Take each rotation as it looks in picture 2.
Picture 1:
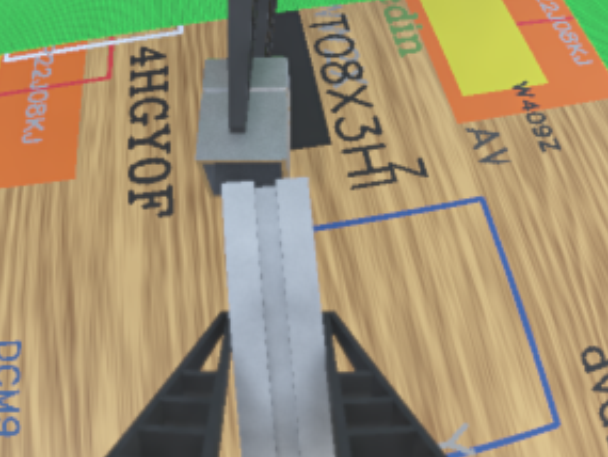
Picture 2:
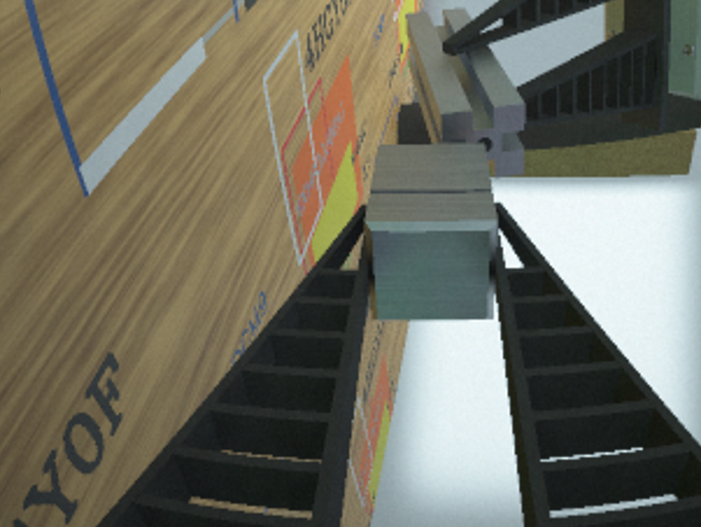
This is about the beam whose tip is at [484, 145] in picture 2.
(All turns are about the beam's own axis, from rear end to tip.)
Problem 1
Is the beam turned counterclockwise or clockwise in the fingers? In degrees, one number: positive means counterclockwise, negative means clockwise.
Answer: 0
